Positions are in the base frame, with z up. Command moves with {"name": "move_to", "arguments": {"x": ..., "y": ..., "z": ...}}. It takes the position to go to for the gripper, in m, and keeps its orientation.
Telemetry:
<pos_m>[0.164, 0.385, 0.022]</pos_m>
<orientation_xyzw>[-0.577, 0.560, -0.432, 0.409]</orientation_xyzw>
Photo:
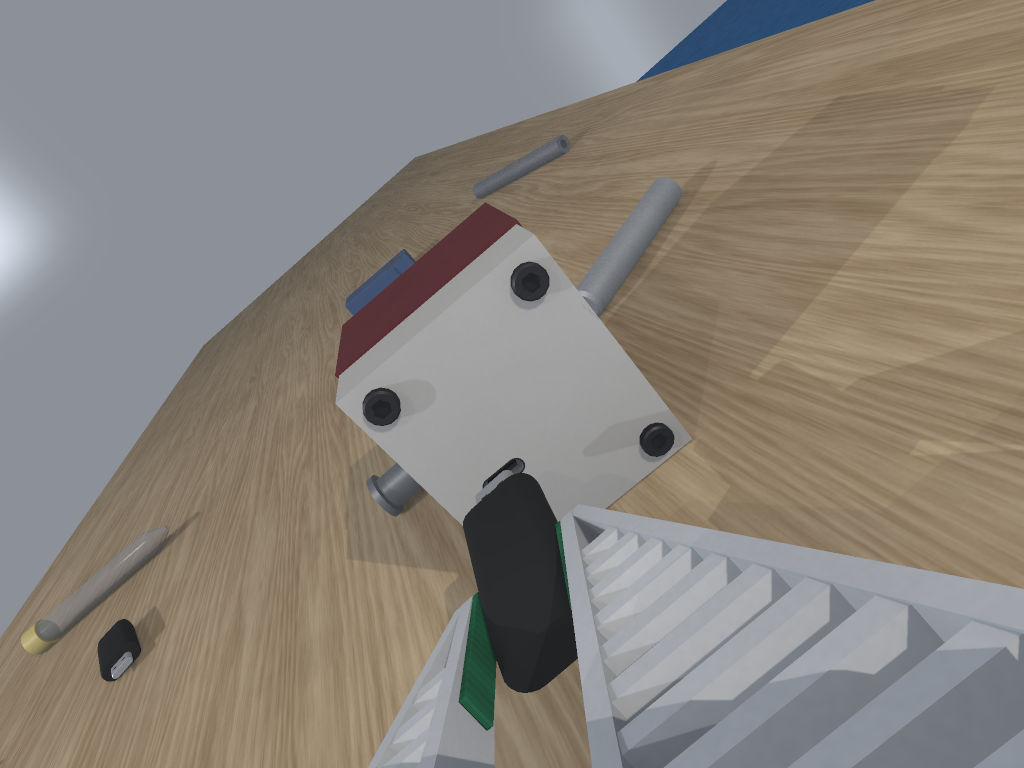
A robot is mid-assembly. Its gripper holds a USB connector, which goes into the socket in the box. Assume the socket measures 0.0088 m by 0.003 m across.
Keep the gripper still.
{"name": "move_to", "arguments": {"x": 0.164, "y": 0.385, "z": 0.022}}
